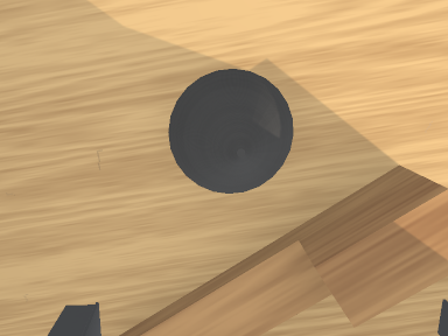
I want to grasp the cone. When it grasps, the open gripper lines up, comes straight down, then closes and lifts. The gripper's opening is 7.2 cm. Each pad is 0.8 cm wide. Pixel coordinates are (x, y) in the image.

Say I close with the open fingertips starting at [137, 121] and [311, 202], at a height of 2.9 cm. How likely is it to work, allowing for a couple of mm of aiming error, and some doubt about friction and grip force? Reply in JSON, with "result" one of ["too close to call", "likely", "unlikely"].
{"result": "too close to call"}
